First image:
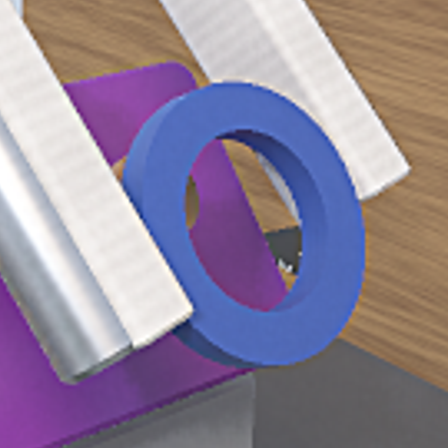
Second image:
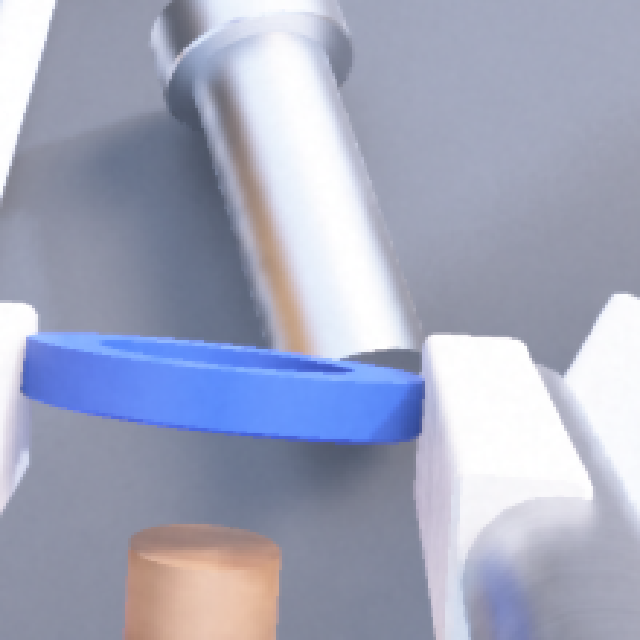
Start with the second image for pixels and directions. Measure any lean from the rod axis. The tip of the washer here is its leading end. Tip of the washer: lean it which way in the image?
Right

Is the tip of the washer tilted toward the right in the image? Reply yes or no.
no

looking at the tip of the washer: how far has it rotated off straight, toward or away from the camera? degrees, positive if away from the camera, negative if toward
-8°

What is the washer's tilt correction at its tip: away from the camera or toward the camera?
The tip needs 8° away from the camera.

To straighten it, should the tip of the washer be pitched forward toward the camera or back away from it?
The tip should be pitched back away from the camera.

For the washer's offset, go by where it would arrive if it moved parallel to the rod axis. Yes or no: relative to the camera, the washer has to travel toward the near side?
Yes
